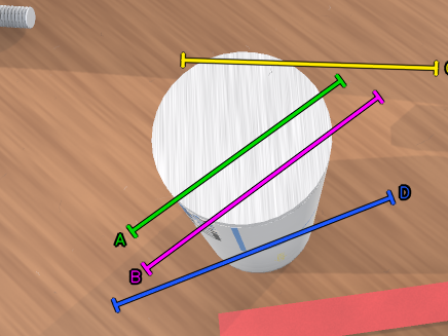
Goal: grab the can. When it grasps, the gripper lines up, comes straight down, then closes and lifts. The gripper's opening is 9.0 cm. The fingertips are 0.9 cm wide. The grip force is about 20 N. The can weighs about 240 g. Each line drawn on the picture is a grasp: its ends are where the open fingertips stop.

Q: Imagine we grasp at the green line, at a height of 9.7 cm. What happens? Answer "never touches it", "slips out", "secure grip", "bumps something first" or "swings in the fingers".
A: secure grip
